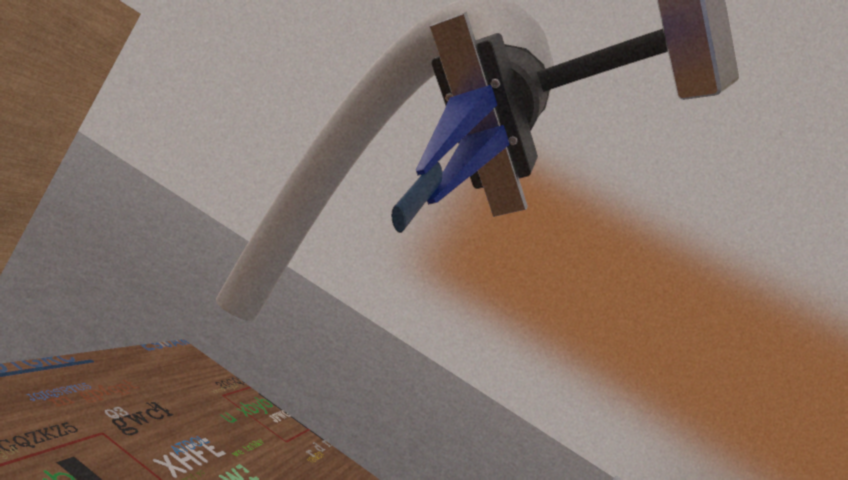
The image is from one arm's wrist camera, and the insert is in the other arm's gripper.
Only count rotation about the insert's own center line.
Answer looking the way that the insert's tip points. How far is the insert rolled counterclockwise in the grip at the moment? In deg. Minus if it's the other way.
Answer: +16

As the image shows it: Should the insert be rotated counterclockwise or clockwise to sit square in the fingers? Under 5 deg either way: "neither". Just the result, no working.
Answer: Counterclockwise

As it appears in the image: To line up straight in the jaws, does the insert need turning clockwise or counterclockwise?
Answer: Counterclockwise

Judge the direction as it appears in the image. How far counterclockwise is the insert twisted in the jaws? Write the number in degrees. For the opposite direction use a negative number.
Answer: -16
